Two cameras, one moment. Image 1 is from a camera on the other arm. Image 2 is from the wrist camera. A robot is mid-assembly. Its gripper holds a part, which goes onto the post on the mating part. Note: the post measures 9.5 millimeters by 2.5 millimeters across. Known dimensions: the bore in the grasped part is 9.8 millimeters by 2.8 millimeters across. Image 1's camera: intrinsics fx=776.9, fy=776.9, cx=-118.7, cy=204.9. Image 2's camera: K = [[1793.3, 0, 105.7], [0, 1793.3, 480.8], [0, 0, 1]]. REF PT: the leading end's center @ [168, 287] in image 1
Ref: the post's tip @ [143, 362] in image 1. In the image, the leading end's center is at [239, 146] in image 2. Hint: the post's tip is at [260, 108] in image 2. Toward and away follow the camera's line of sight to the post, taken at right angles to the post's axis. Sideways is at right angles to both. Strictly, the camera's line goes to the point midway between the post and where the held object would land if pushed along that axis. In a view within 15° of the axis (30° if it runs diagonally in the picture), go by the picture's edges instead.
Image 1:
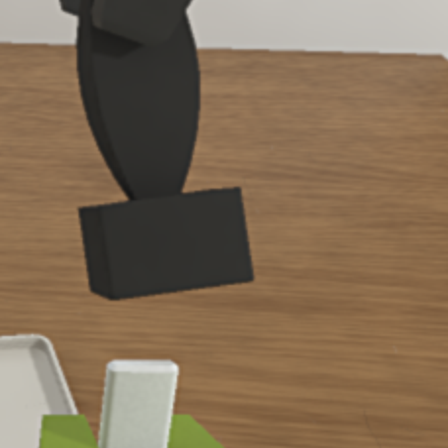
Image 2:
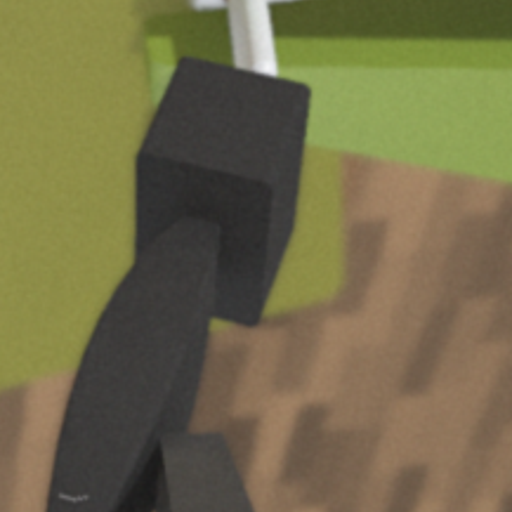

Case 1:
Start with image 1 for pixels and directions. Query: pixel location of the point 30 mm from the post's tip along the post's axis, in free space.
[170, 149]
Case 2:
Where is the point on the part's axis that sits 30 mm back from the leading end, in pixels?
[135, 68]
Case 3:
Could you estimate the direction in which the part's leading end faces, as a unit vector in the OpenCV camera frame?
[0.14, 0.99, -0.01]
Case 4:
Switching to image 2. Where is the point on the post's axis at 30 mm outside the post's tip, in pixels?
[290, 325]
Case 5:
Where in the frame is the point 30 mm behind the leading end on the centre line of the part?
[134, 403]
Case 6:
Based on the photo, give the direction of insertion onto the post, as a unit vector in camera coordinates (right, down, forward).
[-0.02, -0.74, 0.67]
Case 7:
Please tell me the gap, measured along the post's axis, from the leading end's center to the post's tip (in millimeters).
9.9 mm
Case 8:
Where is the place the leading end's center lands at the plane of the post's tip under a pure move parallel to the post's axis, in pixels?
[231, 80]
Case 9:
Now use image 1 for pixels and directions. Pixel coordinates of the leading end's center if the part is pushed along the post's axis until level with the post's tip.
[159, 351]
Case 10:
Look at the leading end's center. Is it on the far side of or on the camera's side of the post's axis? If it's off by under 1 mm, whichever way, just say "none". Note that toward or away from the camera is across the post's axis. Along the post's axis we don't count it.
far side
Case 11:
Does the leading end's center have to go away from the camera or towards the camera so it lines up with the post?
towards
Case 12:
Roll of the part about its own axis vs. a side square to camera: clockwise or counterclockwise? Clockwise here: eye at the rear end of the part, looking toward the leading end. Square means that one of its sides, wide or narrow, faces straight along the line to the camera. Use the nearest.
counterclockwise
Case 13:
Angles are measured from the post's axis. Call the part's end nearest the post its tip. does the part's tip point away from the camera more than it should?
no
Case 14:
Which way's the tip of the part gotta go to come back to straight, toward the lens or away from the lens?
Away
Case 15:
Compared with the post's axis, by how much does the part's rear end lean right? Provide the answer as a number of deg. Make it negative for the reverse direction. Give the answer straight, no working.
-15
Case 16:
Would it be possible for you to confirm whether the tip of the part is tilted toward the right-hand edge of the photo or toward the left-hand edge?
It is tilted toward the right-hand edge.
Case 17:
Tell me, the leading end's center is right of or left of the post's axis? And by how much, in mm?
right, 1.9 mm
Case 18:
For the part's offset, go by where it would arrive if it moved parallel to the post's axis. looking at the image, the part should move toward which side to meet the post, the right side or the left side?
the left side
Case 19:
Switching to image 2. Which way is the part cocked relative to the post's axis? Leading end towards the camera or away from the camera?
towards
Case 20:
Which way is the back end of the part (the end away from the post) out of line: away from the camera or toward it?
Away from the camera
